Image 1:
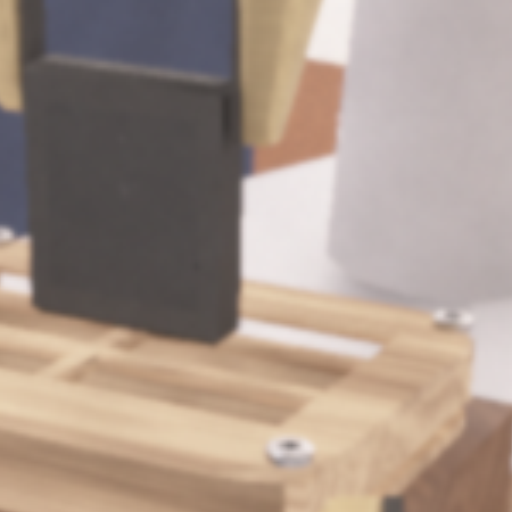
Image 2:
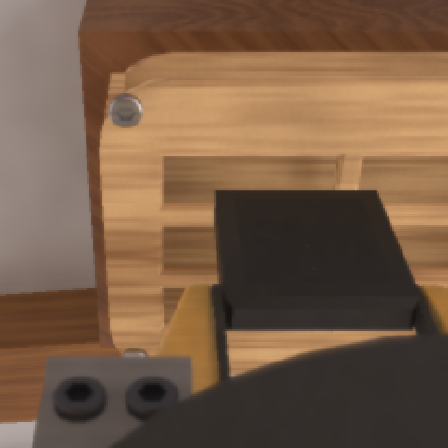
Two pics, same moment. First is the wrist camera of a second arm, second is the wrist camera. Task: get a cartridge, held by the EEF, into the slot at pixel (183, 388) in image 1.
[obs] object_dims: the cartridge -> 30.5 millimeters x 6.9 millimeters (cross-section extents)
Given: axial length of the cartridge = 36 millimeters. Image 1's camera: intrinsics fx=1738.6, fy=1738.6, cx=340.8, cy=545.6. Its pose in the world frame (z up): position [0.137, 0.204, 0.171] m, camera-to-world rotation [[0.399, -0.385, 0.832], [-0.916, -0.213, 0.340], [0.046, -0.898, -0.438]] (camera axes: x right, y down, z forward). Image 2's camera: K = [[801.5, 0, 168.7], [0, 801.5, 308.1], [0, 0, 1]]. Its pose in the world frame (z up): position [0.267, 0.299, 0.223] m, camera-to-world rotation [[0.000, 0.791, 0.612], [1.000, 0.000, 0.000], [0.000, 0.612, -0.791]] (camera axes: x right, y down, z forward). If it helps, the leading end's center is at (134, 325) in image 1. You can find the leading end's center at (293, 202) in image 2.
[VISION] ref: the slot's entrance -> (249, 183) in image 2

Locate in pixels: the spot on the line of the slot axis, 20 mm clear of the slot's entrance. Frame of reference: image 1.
(184, 254)
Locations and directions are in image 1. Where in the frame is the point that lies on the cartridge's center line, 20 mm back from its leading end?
(133, 188)
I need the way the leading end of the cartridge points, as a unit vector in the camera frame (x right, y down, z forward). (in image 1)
[-0.05, 0.90, 0.44]
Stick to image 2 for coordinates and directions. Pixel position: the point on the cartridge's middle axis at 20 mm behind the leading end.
(307, 260)
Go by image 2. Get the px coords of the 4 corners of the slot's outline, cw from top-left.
(162, 157), (340, 157), (333, 207), (162, 207)
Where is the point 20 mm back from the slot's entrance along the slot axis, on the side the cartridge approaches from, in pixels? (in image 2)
(258, 237)
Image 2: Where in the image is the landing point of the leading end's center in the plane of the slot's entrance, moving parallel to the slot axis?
(288, 181)
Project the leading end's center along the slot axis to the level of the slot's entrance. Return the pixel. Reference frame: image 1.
(134, 379)
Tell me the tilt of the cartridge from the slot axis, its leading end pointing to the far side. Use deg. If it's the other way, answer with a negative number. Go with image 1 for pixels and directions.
0
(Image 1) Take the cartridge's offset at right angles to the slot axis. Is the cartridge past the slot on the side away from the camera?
Yes
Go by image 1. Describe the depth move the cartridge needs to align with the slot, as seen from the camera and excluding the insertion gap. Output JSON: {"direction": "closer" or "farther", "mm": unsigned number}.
{"direction": "closer", "mm": 3.3}
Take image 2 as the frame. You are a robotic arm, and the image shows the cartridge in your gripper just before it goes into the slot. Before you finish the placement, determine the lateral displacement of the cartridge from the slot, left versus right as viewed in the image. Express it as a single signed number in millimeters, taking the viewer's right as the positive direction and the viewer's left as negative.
+7.6 mm
